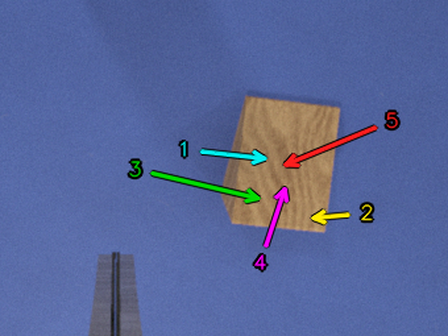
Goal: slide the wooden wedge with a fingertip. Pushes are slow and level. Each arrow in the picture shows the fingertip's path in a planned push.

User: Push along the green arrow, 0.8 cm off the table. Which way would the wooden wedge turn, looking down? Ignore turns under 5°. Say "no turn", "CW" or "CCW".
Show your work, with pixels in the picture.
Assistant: The push goes from (152, 173) to (257, 198).
In the picture, it goes mostly right.
The center of mass is at (278, 174). Projected to the push's height, it's at (275, 171).
The push's line passes below the center of mass.
Pushing right, below the center of mass, turns it counterclockwise.
Answer: CCW
